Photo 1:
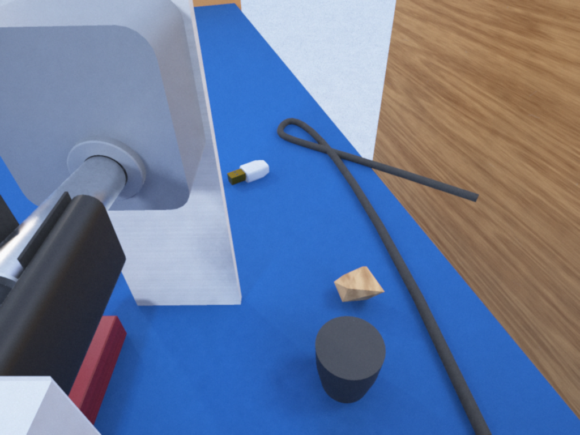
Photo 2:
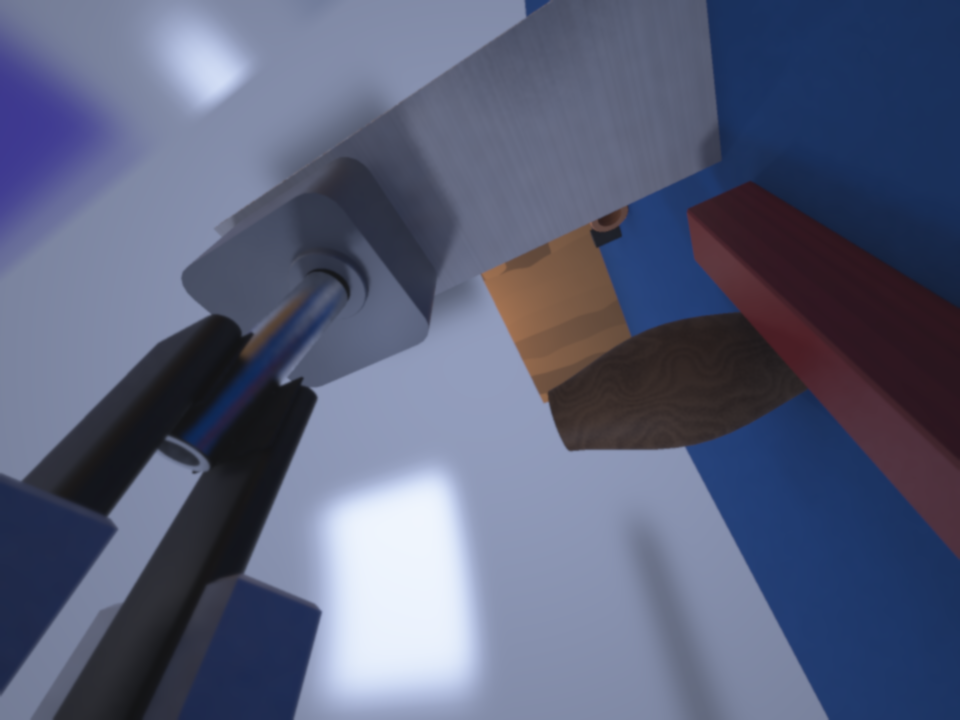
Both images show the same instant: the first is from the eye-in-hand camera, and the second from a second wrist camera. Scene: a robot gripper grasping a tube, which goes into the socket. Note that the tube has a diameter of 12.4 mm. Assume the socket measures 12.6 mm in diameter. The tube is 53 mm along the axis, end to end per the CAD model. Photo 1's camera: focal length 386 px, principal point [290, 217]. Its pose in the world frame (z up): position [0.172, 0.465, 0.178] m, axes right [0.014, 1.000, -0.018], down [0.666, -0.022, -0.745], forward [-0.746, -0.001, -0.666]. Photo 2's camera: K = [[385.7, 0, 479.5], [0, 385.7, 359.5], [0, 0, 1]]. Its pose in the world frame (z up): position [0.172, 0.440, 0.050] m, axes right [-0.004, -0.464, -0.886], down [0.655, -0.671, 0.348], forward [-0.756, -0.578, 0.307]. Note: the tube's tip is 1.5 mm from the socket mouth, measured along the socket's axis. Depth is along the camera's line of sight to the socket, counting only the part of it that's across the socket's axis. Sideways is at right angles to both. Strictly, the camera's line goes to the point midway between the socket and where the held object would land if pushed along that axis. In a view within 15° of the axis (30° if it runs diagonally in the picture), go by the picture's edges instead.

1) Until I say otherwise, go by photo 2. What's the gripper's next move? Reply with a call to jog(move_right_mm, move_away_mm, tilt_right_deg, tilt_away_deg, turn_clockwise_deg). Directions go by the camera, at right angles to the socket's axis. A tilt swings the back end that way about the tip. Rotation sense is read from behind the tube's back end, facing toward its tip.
jog(-0.1, 0.0, 9, -9, 0)
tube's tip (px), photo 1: [103, 176]
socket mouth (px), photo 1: [105, 173]
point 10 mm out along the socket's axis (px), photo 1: [92, 194]
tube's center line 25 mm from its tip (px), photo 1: [66, 219]
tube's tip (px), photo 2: [326, 291]
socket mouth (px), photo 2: [327, 288]
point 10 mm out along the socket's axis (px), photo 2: [315, 309]
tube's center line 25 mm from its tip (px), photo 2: [271, 351]
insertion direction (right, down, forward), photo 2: [0.00, -0.66, 0.75]
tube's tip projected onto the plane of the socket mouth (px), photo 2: [327, 289]
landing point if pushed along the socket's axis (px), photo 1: [105, 173]
